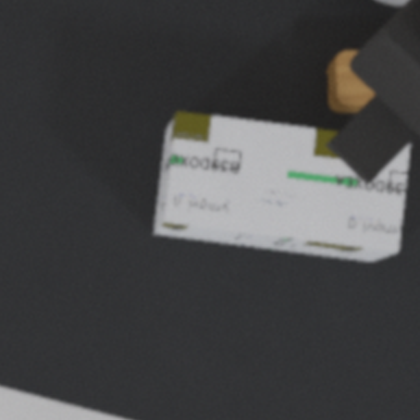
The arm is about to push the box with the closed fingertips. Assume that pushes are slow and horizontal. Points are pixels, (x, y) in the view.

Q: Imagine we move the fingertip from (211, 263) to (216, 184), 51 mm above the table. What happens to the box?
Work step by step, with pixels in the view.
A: In the view, it goes mostly up.
The center of mass is at (277, 188). Projected to the push's height, it's at (283, 184).
The push's line passes left of the center of mass.
Pushing up, left of the center of mass, turns it clockwise.
Answer: It slides, and turns clockwise by about 20° (seen from above).
